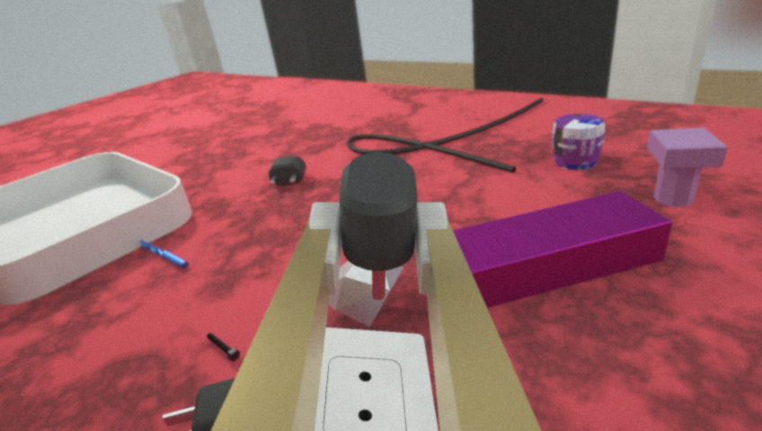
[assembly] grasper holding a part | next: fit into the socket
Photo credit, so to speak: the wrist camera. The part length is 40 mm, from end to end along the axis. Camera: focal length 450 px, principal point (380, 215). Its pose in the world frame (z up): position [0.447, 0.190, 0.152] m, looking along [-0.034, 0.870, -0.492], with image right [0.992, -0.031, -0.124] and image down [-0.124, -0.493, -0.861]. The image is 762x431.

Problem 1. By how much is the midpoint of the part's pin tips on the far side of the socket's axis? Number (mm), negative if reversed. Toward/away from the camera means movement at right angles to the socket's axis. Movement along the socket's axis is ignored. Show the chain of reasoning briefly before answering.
Tip at (378, 276), socket at (365, 395)
Gap along the axis ≈ 60.4 mm
Pushed straight in, it lands at (360, 393)
Its miss has a component of 0.4 px farther from the camera
Scale that way ≈ 2.03 px/mm
Offset = 0.4 / 2.03 = 0.2 mm
=> 0.2
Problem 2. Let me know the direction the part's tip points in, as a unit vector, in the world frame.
[-0.12, 0.09, -0.99]
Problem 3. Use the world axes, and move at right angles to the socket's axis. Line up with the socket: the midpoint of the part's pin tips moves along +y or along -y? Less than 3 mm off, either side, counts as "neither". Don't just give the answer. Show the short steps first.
Move right ≈ 1.8 mm, along [0.96, -0.13, -0.24]
Move farther from the camera ≈ -0.2 mm, along [0.12, 0.99, -0.03]
y: 1.8 × -0.13 + -0.2 × 0.99 = -0.4 mm
=> neither
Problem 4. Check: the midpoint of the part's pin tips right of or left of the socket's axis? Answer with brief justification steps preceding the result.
Tip at (378, 276), socket at (365, 395)
Gap along the axis ≈ 60.4 mm
Pushed straight in, it lands at (360, 393)
Its miss has a component of 4.3 px left
Scale that way ≈ 2.43 px/mm
Offset = 4.3 / 2.43 = 1.8 mm
=> Left
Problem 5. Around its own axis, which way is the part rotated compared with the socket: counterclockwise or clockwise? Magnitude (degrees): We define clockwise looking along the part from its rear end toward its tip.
1° clockwise
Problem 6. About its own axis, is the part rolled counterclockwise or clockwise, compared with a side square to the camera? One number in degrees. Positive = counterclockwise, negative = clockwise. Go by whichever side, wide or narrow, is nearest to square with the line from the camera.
0
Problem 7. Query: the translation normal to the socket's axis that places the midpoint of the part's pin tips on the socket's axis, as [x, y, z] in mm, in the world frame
[1.7, -0.4, -0.4]
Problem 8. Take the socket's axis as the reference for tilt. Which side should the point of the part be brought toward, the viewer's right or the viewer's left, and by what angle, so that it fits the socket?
The viewer's left, 7°
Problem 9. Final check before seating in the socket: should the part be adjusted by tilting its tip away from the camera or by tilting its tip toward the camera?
It should be adjusted by tilting its tip 6° toward the camera.
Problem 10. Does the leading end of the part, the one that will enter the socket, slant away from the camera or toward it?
away
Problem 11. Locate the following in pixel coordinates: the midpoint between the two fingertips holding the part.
(378, 217)
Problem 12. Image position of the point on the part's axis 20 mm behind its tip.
(378, 230)
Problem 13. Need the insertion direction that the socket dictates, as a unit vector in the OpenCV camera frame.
[-0.12, 0.87, 0.49]
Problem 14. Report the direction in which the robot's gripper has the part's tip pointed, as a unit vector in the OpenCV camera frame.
[0.00, 0.82, 0.57]
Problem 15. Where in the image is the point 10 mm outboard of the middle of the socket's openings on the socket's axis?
(367, 378)
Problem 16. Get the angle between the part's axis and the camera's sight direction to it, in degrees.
47
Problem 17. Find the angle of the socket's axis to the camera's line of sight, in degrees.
39
